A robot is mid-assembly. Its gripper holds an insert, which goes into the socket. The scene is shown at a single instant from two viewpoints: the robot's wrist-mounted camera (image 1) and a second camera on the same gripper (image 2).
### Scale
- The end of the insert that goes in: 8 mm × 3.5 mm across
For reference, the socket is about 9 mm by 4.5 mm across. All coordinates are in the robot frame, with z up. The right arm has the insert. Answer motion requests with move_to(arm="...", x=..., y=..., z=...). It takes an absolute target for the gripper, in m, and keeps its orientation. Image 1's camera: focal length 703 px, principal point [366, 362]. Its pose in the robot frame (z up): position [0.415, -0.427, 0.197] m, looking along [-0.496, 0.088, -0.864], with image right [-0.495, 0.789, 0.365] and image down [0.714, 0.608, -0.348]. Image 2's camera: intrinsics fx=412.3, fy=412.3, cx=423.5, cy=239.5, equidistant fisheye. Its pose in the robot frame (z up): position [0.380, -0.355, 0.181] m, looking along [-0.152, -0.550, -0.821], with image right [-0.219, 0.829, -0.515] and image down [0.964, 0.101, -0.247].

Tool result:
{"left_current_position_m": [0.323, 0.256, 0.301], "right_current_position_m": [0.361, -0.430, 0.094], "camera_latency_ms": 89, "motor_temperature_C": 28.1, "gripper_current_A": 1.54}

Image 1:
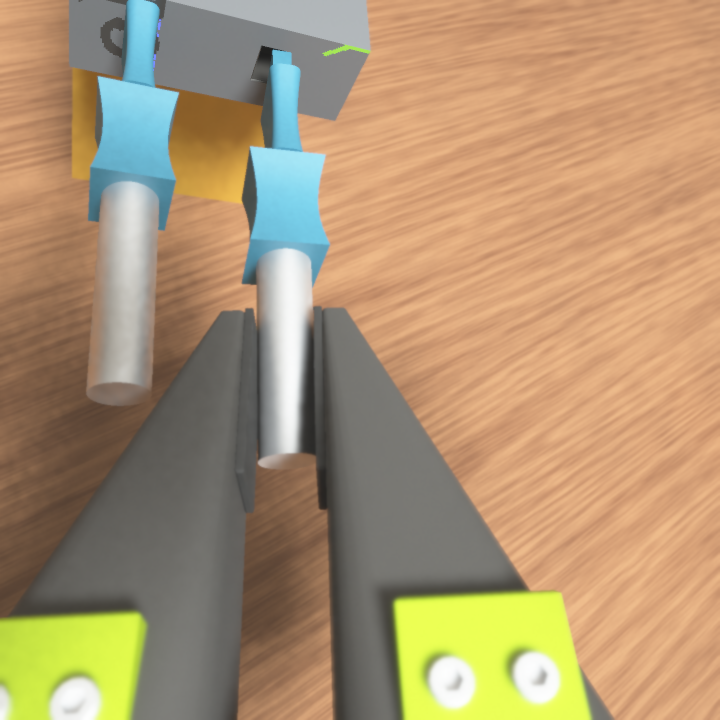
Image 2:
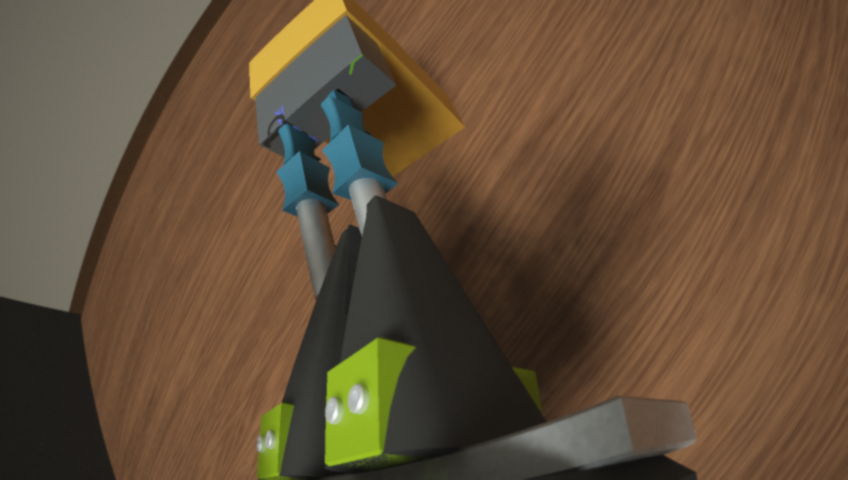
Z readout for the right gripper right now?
0.094 m
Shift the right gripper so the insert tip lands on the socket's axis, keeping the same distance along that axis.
move_to(arm="right", x=0.362, y=-0.431, z=0.090)
